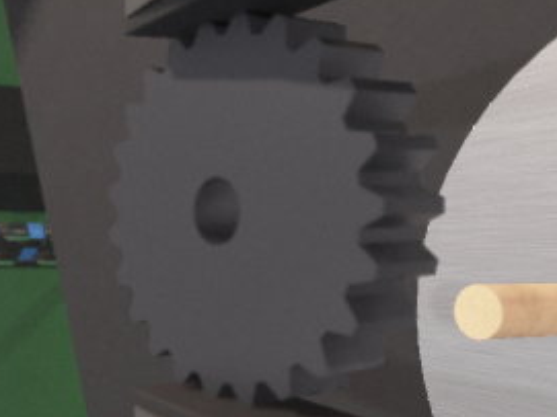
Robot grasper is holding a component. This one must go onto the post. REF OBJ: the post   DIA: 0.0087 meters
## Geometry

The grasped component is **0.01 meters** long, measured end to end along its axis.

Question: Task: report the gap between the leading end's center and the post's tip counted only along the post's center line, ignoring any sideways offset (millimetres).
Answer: 39 mm
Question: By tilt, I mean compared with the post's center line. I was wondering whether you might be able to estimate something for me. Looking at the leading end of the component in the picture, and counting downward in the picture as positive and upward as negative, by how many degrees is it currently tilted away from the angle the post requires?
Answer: -3°
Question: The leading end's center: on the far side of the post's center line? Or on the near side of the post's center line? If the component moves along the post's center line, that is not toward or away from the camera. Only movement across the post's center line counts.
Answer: near side
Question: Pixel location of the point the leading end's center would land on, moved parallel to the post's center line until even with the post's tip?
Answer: (480, 215)
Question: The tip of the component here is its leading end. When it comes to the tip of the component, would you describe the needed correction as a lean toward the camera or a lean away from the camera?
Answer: Toward
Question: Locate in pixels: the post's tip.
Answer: (477, 312)
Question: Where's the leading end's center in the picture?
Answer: (273, 209)
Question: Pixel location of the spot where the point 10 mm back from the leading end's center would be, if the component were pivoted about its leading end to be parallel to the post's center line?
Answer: (211, 208)
